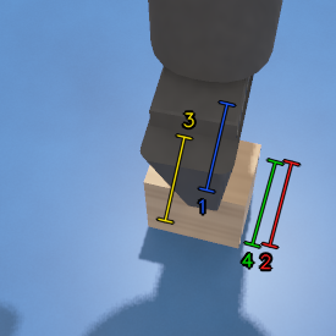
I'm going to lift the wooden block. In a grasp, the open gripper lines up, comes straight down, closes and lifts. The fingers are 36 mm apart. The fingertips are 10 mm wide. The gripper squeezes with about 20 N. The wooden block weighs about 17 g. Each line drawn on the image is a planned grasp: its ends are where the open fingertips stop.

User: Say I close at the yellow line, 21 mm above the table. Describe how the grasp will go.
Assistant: It's held firmly, and lifts cleanly.
